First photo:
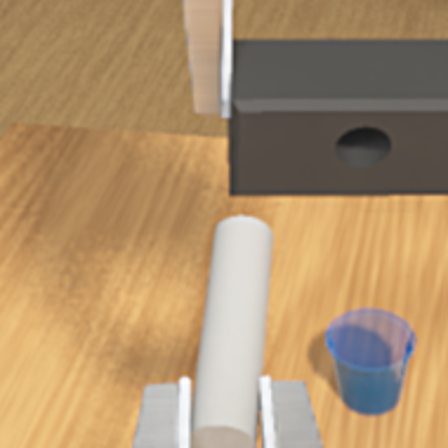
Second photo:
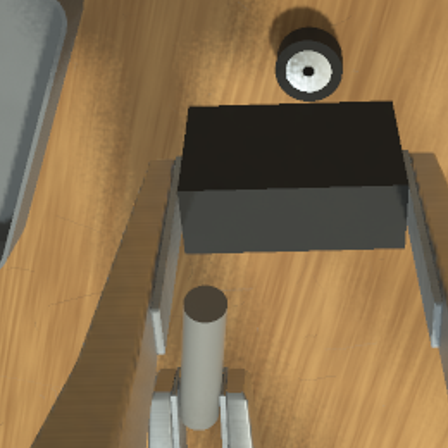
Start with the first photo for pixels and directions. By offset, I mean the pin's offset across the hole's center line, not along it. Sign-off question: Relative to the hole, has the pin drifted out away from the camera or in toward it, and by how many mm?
In toward the camera, 5.4 mm

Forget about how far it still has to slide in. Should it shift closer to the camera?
No

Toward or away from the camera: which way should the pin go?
Away from the camera

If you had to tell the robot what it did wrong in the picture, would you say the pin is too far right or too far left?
I'd say it's too far left.

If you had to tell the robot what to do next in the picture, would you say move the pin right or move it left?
I'd say move it right.

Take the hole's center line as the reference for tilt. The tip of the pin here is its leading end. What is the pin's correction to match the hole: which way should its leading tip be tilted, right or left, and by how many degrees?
Left, 6 degrees

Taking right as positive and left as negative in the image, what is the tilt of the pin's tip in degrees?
6°

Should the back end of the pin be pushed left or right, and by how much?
Right, 6°
